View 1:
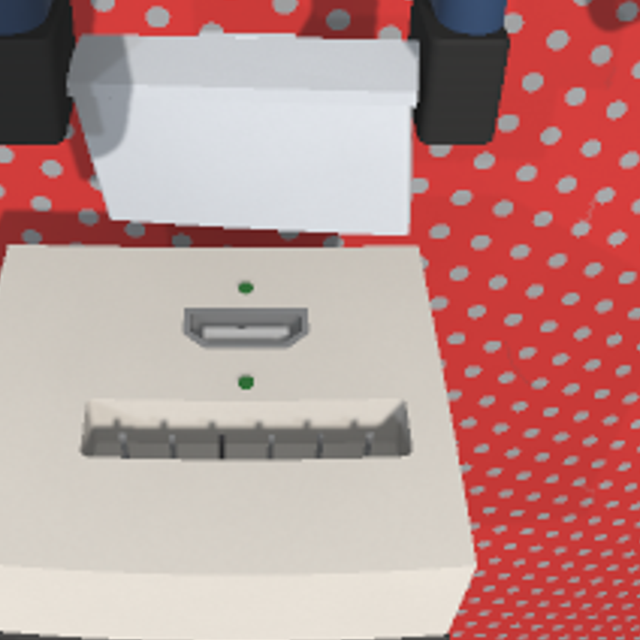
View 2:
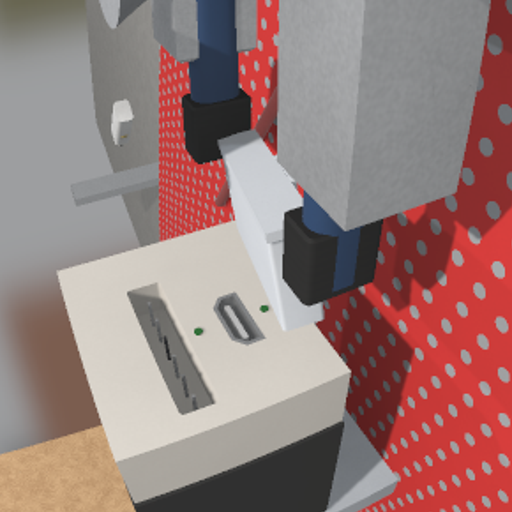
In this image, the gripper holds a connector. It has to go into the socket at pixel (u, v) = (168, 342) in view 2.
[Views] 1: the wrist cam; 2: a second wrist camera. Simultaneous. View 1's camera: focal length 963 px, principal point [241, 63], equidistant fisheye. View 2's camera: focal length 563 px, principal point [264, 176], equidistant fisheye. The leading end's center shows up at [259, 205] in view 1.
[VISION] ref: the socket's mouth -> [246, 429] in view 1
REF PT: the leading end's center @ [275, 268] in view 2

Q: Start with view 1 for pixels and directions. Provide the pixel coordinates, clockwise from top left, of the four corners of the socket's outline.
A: [87, 398], [405, 397], [413, 456], [79, 456]
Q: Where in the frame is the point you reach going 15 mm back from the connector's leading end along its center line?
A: [246, 120]
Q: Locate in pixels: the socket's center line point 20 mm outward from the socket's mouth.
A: [247, 321]
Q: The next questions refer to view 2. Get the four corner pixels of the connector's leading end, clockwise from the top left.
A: [236, 227], [269, 218], [325, 320], [283, 333]
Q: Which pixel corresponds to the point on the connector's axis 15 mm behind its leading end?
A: [265, 211]
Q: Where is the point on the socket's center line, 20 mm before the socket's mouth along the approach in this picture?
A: [156, 277]
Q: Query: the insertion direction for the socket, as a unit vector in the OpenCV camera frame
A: [0.01, 0.84, 0.54]
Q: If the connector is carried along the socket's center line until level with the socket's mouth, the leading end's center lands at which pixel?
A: [275, 311]
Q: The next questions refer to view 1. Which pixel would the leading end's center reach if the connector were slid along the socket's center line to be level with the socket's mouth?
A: [258, 278]
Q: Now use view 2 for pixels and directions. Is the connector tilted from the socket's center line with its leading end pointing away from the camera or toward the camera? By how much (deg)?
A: Toward, 4.2°
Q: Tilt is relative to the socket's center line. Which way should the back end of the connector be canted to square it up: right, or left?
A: It should be canted right.
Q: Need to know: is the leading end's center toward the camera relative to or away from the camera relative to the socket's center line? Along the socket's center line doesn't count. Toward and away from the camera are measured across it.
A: Away
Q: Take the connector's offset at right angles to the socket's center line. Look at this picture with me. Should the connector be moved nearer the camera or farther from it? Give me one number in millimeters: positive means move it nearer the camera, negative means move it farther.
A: +7.0 mm
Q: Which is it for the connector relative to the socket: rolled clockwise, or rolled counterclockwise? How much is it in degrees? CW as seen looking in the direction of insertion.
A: Clockwise, 10.2°
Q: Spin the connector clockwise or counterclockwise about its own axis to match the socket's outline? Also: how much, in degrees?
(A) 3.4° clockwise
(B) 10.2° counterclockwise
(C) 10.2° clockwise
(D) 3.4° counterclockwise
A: B
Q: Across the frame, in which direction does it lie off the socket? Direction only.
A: right
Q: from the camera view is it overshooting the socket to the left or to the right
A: to the right
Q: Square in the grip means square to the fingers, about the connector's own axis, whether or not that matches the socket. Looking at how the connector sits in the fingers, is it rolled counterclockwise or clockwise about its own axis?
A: Clockwise
